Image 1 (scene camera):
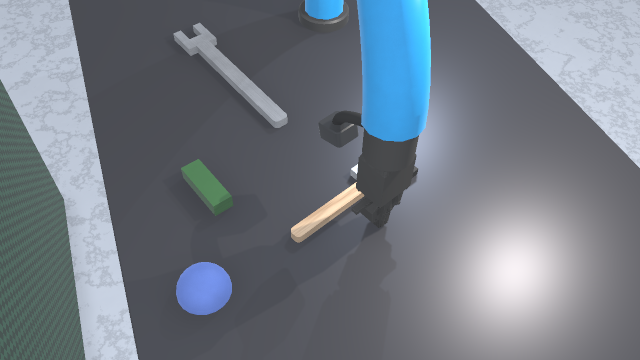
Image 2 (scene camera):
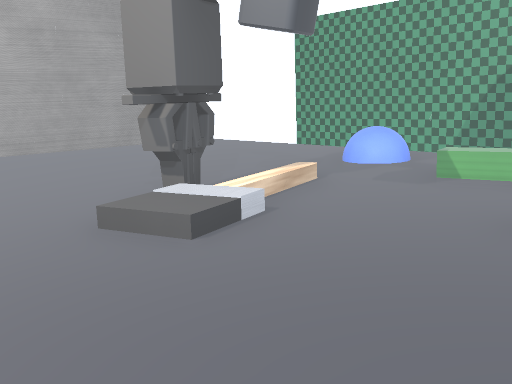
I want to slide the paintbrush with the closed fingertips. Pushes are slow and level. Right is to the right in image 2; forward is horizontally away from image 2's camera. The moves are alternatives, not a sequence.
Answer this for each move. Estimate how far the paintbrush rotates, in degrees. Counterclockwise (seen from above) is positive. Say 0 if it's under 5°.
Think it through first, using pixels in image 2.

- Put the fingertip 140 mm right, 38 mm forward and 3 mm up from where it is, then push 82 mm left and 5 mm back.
Center of mass: [222, 196]
Path: [371, 168] to [264, 173]
Looking along the push, its line passes 80 mm right of the center of mass.
Pushing on the right turns it counterclockwise.
Answer: 17

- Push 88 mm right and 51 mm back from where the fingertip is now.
Center of mass: [222, 196]
Path: [181, 186] to [316, 195]
Looking along the push, its line passes 27 mm left of the center of mass.
Pushing on the left turns it clockwise.
Answer: -42
